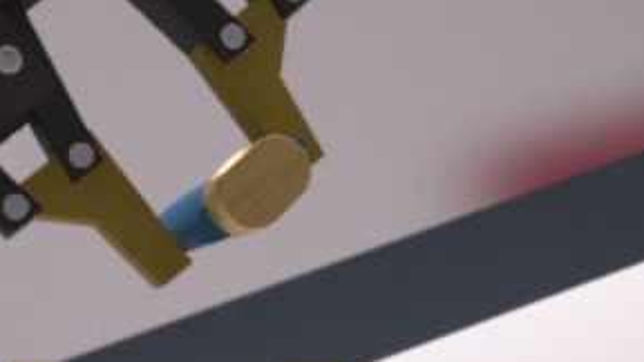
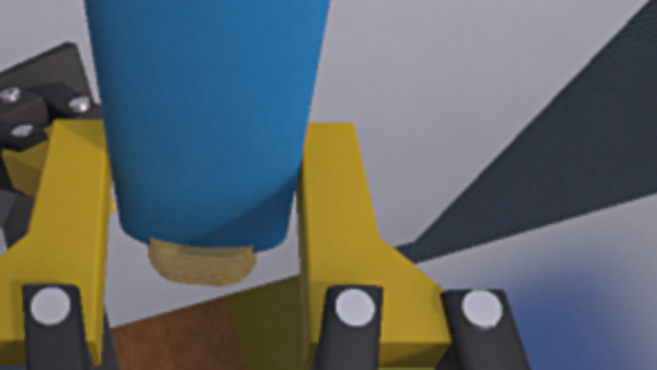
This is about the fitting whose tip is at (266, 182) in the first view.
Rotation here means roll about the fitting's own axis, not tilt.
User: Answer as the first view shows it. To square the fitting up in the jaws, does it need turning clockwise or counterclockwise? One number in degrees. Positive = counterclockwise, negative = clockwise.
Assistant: -4.5

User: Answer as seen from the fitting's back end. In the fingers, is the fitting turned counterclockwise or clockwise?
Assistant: Clockwise

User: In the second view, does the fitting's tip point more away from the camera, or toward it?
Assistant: Away

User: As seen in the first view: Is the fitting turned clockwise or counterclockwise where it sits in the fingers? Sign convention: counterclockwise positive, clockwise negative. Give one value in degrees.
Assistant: 4.5
